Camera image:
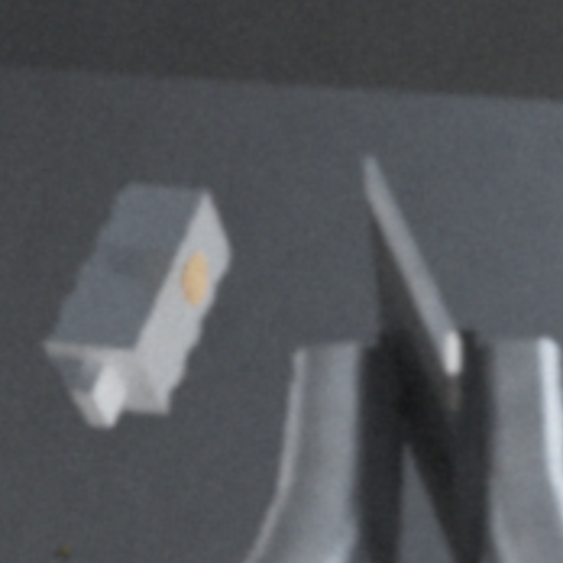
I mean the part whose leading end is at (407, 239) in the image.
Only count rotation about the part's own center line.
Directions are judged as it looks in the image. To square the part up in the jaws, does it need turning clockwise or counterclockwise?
clockwise
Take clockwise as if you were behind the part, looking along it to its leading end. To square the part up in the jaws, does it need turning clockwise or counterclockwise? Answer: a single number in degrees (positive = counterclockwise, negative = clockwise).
17.4
